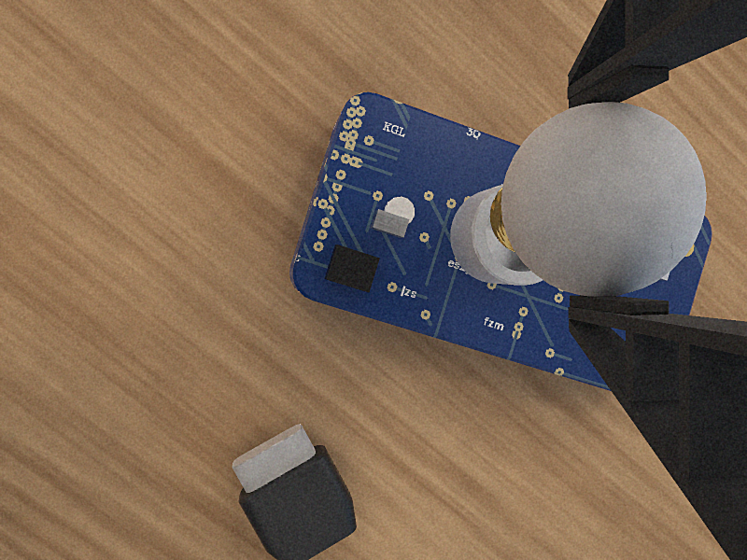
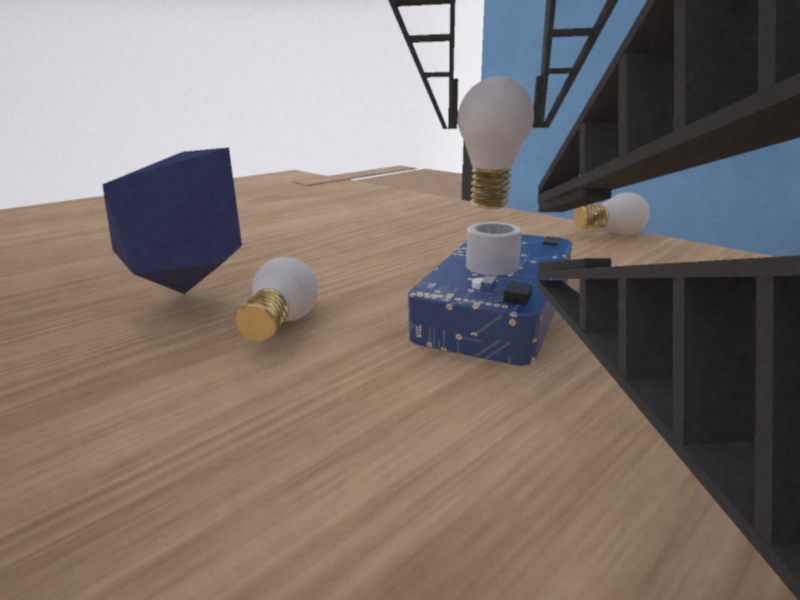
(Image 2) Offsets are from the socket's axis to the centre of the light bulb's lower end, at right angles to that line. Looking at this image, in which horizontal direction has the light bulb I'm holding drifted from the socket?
To the left.
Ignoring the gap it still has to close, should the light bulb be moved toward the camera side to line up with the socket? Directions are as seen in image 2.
No
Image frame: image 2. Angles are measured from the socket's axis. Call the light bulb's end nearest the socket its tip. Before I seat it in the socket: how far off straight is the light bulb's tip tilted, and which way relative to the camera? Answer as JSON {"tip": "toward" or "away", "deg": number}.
{"tip": "away", "deg": 4.6}
